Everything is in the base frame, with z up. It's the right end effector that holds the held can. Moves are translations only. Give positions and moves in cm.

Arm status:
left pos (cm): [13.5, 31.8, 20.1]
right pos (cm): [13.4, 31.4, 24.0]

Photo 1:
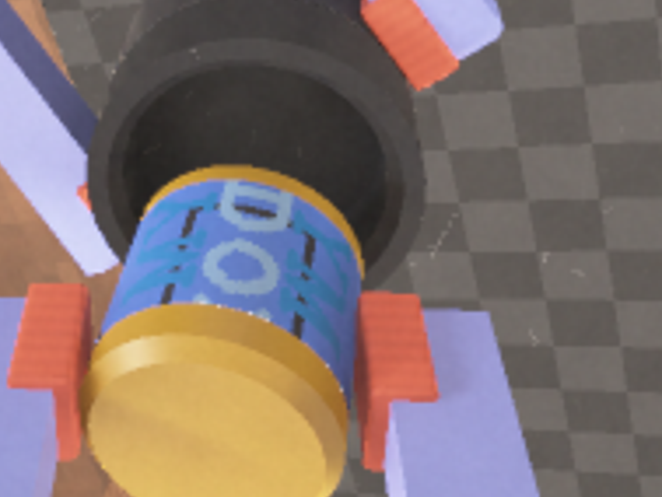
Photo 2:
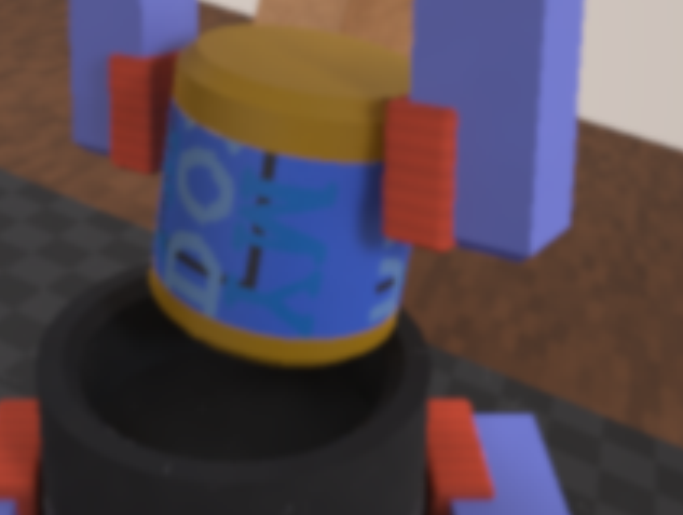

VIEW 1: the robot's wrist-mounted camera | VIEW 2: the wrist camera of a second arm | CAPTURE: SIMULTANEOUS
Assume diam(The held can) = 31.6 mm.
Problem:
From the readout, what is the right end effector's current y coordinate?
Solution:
31.4
